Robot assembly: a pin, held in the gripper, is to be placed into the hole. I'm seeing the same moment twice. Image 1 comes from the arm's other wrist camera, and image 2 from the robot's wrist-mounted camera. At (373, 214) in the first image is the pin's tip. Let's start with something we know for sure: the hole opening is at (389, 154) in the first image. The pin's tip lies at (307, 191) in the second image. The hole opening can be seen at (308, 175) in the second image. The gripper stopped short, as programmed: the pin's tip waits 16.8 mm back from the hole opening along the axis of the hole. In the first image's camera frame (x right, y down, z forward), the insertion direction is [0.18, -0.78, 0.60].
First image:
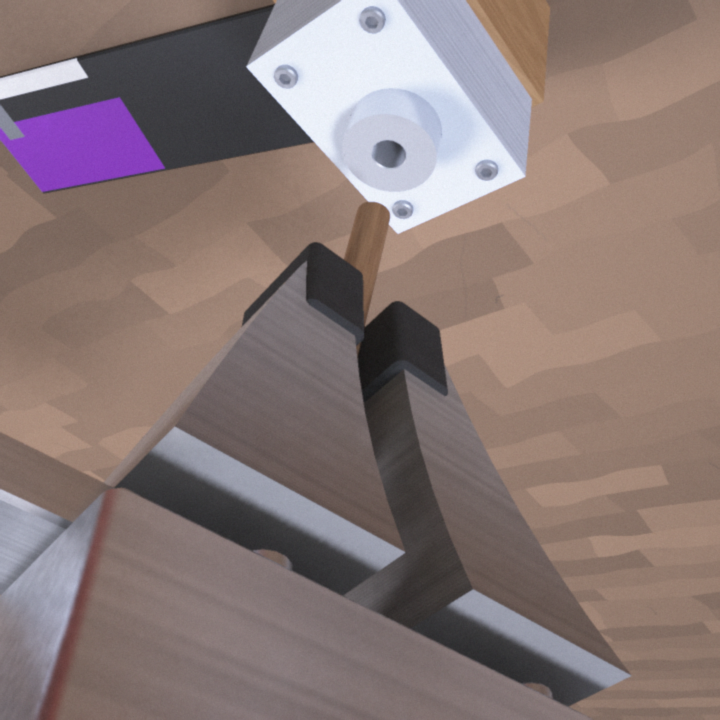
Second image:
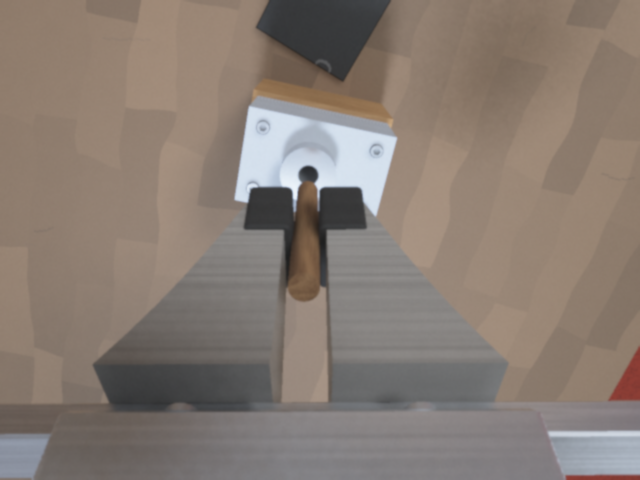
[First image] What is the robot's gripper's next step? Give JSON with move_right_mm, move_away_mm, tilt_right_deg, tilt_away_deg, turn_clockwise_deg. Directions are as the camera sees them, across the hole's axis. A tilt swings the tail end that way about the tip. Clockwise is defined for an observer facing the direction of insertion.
{"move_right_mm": 0.1, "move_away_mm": 0.0, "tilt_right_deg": 0, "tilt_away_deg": 0, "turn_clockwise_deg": 0}
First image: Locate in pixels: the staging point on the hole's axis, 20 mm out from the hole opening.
(371, 227)
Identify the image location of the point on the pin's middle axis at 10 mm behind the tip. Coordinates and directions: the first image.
(363, 254)
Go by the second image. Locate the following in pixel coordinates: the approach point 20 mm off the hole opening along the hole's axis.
(307, 194)
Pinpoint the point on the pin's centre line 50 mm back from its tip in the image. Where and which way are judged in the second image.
(304, 265)
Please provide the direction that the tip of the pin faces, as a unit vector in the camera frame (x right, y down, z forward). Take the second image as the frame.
[-0.01, -0.39, 0.92]
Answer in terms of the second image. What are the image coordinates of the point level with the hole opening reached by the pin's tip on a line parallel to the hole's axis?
(308, 175)
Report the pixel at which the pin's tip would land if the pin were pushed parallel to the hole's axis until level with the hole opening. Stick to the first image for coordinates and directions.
(388, 154)
